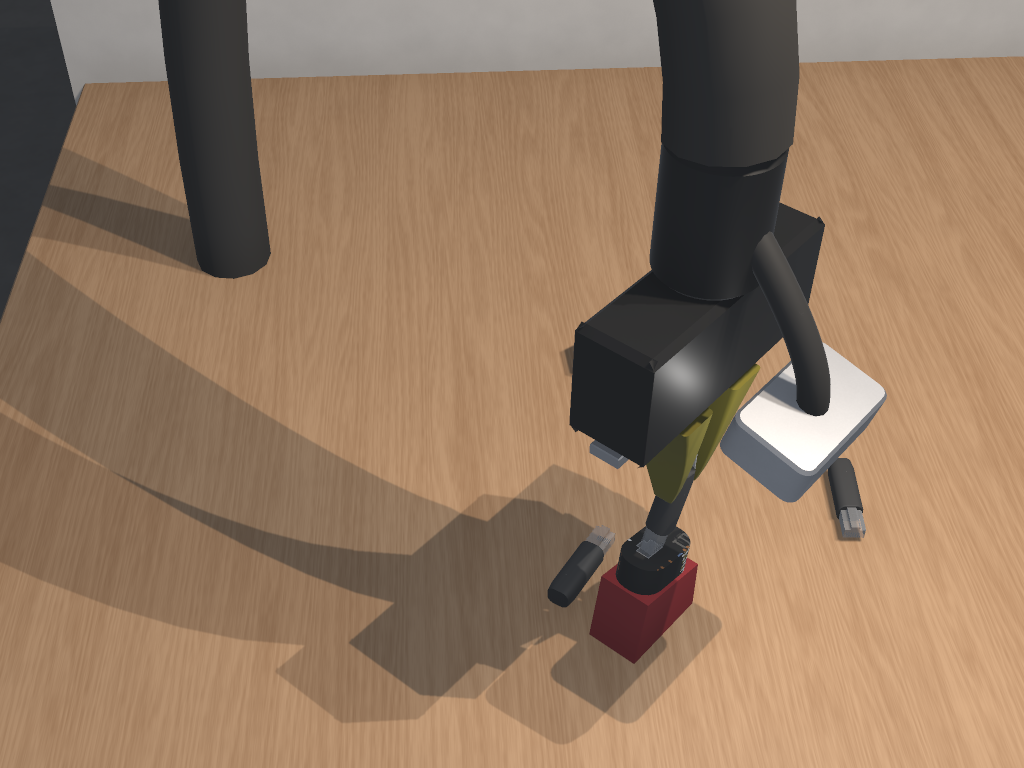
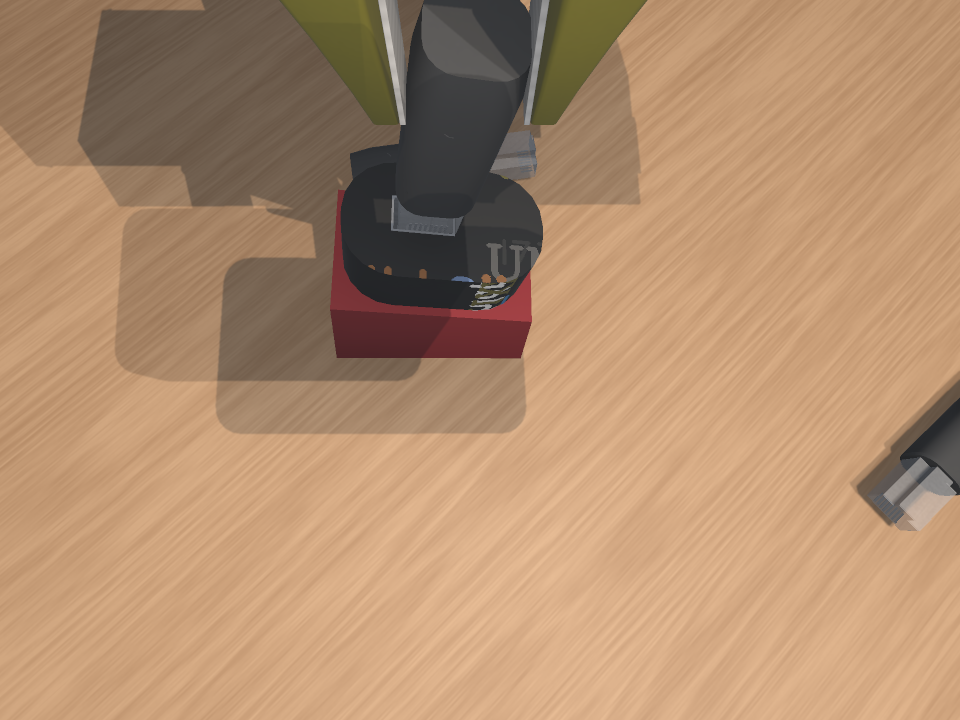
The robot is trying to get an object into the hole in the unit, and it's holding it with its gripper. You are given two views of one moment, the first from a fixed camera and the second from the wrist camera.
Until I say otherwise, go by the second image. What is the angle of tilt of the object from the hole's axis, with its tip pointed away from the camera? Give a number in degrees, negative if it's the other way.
6
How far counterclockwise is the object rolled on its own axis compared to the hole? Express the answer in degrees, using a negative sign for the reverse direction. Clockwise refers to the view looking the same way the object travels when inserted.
1
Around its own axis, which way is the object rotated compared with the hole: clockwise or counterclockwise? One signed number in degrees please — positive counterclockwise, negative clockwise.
1
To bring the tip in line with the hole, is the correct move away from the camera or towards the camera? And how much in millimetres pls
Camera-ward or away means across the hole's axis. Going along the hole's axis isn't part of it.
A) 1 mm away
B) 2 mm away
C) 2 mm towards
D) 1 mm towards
A
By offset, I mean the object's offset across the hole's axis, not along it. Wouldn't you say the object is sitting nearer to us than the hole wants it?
Yes
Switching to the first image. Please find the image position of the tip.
x=652, y=546
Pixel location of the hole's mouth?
x=649, y=548
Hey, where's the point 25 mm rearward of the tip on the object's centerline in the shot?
x=665, y=511
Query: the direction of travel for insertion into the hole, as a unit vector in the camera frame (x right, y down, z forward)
[-0.12, 0.82, 0.55]
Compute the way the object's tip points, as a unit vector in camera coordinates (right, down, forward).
[-0.20, 0.77, 0.60]
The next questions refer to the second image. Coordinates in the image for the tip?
x=427, y=216
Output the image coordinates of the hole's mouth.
x=423, y=215
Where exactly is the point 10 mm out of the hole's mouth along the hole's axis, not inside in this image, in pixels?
x=429, y=189
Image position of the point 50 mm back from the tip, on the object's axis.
x=472, y=51
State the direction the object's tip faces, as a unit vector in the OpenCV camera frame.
[-0.19, 0.15, 0.97]
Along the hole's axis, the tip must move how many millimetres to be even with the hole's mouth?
1 mm
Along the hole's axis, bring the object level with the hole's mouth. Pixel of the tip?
x=426, y=219
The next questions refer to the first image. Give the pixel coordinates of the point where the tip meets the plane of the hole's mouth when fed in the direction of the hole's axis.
x=651, y=549
